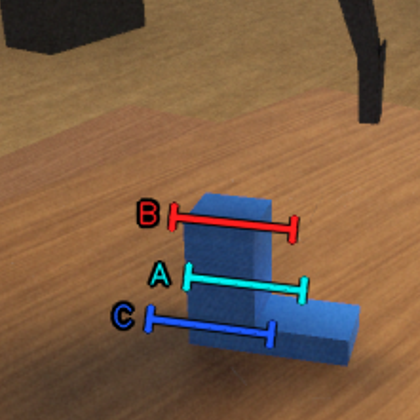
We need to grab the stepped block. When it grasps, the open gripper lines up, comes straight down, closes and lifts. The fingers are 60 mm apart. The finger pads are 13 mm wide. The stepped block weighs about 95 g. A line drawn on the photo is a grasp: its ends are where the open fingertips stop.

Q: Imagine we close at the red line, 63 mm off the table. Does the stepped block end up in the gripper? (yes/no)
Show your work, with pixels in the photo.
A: Open fingertips: (173, 216) and (293, 229)
Way in: clear.
The fingers overlap it by 6 mm from their tips.
Width at the pads: 34 mm
Once gripped, the pads press on it head-on.
Weight: about 95 g
Center of mass: (248, 286), 10 mm horizontally from the middle of where it's gripped
The pads can hold that.
Answer: yes
